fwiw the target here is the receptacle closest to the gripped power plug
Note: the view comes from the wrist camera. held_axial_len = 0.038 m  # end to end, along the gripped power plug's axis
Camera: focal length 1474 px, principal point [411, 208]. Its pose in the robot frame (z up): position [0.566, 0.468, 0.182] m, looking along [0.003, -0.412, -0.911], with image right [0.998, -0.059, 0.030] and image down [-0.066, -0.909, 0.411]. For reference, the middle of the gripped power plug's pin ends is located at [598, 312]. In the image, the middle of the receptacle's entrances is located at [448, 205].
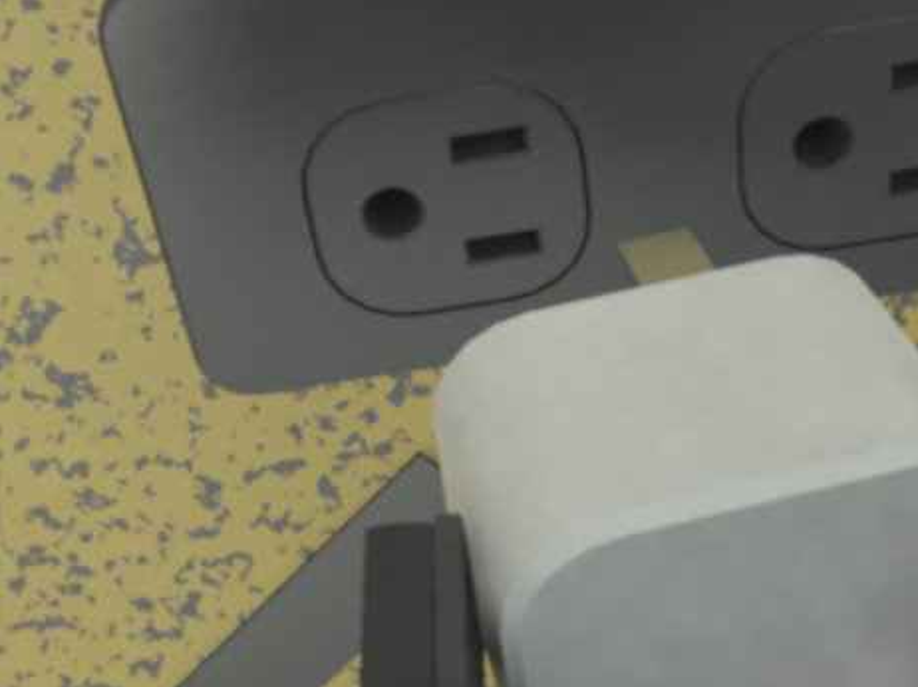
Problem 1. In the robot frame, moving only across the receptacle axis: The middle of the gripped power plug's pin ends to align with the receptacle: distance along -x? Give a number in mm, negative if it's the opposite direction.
11.4
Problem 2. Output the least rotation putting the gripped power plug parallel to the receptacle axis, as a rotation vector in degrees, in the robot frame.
[0, -8, -1]
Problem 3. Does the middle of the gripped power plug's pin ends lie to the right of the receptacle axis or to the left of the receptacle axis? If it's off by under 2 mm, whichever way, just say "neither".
right
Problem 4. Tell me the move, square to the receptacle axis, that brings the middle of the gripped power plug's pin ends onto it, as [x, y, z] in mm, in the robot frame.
[-11.4, -5.0, -0.5]
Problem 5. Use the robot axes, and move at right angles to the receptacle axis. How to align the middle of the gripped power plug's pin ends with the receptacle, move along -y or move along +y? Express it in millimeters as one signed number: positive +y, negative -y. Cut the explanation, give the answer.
-5.0
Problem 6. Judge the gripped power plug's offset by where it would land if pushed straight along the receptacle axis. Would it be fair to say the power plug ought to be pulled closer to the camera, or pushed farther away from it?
pushed
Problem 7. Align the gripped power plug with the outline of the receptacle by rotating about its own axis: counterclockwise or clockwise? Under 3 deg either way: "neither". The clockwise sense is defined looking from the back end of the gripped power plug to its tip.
neither
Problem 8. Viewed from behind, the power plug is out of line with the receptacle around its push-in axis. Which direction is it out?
Clockwise
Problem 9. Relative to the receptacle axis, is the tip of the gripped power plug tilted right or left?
left
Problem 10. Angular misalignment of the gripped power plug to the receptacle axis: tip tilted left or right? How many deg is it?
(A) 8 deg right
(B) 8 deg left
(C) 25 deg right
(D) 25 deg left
B
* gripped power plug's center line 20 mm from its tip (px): [675, 463]
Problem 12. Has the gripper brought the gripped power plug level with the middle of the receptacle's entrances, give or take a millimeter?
no
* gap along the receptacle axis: 27.1 mm
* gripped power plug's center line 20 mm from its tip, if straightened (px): [640, 468]
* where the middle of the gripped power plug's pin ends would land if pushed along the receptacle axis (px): [556, 156]
